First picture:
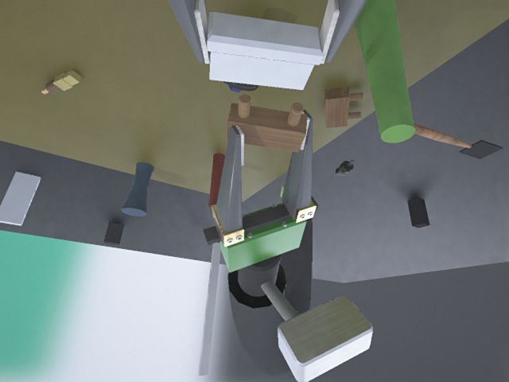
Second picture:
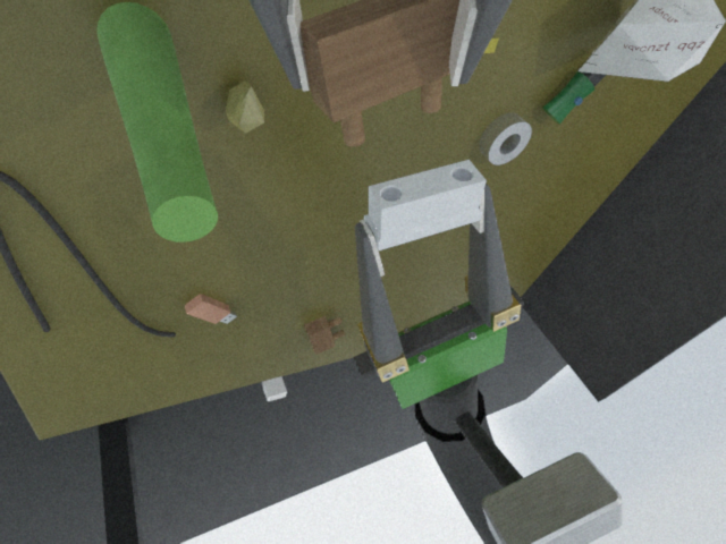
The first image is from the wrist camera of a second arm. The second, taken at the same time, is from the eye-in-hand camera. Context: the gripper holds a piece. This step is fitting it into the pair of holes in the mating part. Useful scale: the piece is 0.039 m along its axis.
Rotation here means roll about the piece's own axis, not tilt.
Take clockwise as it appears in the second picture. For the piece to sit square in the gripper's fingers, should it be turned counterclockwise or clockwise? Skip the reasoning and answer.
Clockwise
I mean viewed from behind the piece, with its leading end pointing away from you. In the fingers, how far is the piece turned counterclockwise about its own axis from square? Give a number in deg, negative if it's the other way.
28
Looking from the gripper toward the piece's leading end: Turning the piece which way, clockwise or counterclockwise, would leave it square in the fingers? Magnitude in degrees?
28° clockwise
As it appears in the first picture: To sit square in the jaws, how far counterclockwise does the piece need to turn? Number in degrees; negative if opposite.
28
